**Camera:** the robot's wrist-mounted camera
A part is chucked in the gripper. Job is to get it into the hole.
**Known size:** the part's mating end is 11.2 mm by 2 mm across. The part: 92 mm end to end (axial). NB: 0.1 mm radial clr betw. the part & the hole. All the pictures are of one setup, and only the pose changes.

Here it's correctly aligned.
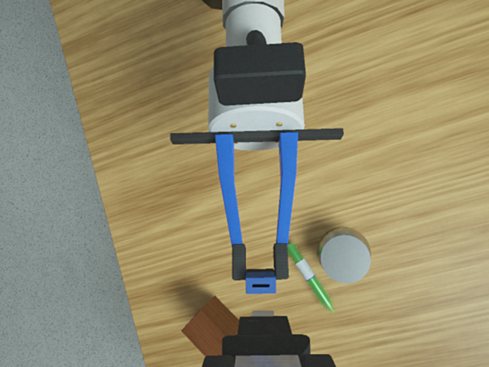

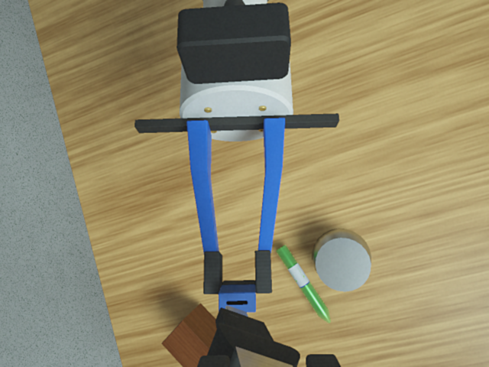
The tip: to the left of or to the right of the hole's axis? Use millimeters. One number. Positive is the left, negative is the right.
0

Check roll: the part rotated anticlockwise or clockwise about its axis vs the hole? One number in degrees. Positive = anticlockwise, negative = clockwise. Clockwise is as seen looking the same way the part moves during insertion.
-22.7

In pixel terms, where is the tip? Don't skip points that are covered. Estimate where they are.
(235, 310)

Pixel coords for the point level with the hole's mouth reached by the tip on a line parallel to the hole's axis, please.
(237, 302)
